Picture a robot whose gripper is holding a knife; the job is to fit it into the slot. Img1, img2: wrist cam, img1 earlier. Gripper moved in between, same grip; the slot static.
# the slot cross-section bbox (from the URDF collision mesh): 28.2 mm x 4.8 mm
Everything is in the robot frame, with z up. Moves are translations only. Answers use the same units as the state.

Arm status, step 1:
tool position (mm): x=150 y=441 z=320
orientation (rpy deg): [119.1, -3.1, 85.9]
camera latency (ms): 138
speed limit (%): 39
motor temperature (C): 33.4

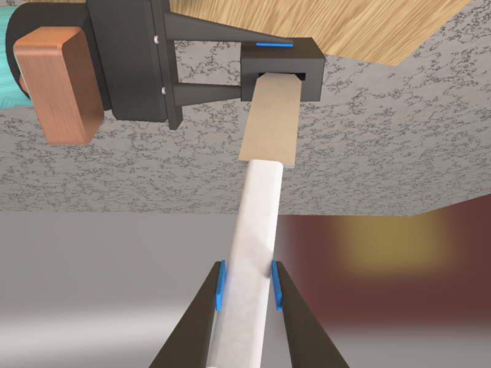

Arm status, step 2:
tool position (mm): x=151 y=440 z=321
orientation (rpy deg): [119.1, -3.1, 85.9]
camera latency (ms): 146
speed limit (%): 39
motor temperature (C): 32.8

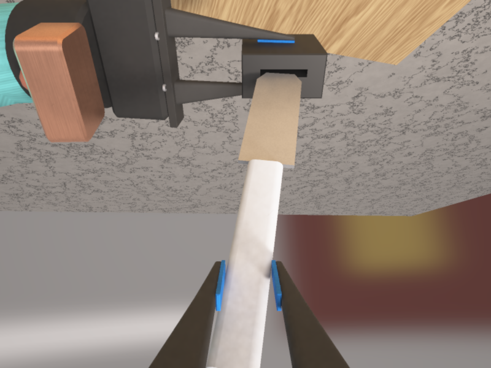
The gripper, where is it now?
x=151 y=440 z=321

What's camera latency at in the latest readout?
146 ms

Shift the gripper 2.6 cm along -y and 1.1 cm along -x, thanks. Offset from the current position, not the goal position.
x=-11 y=-26 z=0

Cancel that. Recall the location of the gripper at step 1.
x=150 y=441 z=320
